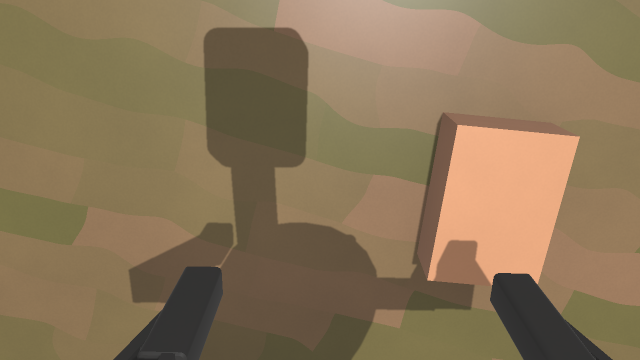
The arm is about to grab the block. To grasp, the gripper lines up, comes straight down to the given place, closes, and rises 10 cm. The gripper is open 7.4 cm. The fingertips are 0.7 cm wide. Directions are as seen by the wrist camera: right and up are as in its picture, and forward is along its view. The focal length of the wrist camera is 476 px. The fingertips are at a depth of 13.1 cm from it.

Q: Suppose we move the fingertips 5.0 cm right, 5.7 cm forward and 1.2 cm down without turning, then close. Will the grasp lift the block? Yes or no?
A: No
